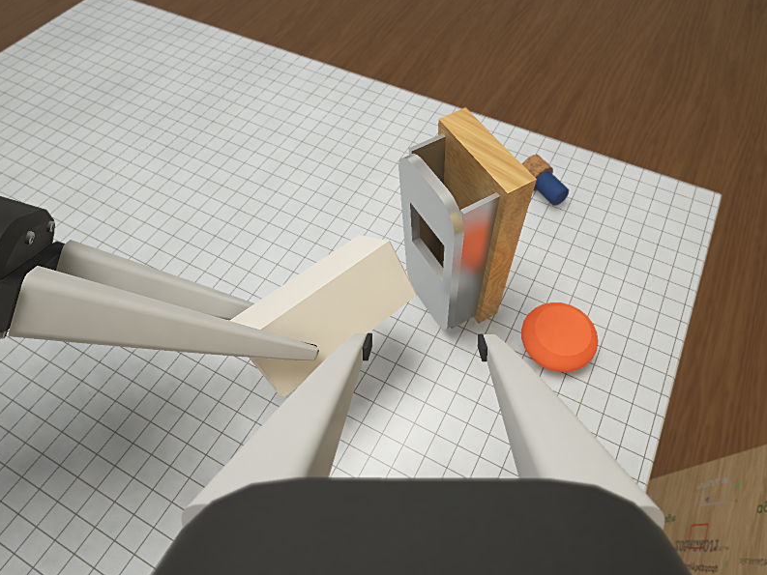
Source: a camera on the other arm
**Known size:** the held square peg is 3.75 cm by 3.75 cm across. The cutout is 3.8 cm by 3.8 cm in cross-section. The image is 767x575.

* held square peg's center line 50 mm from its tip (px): (320, 312)
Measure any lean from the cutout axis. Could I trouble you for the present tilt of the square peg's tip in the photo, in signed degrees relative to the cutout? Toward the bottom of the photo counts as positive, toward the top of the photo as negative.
-8°
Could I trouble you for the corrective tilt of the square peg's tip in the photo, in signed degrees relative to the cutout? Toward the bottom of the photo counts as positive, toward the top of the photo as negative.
+8°
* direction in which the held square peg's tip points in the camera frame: [0.73, -0.59, 0.35]
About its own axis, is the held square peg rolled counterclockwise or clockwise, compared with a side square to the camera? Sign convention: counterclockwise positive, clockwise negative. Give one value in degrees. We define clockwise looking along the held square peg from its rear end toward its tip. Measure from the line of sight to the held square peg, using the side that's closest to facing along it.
-23
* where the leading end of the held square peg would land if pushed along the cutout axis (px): (426, 244)
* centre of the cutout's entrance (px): (426, 243)
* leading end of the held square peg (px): (388, 263)
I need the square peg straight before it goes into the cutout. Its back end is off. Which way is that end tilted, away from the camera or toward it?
Toward the camera.
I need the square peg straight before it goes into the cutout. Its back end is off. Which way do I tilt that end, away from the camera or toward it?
Away from the camera.
